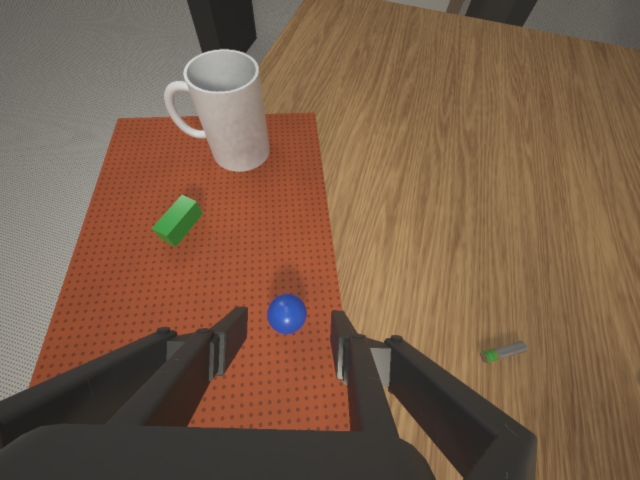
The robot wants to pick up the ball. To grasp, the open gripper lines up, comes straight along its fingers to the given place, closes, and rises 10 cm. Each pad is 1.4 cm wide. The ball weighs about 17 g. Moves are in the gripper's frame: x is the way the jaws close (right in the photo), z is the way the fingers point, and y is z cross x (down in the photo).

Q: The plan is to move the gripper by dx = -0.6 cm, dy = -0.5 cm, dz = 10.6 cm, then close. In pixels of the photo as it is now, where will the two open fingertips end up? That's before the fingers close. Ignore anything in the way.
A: (267, 280) and (317, 282)

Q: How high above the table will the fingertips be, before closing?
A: 5.1 cm

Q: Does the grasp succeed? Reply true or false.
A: false
